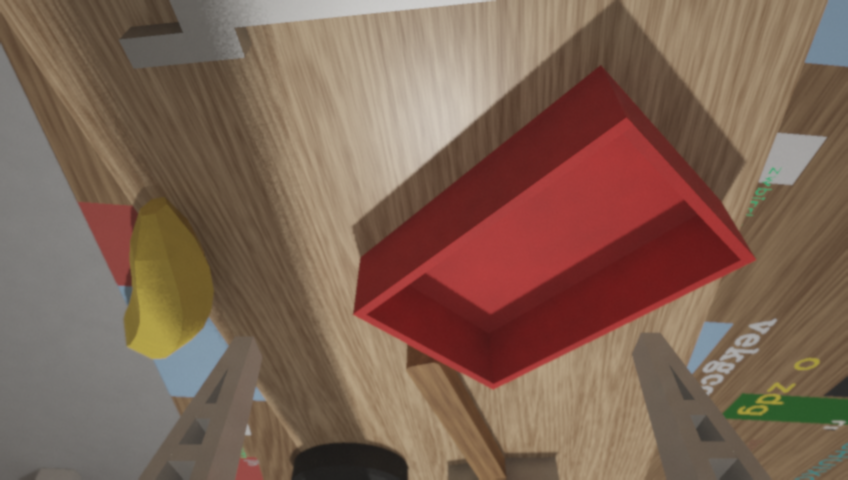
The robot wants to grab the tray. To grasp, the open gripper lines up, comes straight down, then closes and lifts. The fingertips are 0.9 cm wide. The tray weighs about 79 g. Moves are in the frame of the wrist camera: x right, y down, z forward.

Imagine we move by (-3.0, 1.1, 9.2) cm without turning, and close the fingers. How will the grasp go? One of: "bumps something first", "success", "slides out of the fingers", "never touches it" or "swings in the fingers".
never touches it

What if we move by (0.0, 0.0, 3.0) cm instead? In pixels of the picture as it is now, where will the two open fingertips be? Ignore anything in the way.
(288, 327) and (596, 323)

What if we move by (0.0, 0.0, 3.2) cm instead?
(289, 326) and (594, 323)
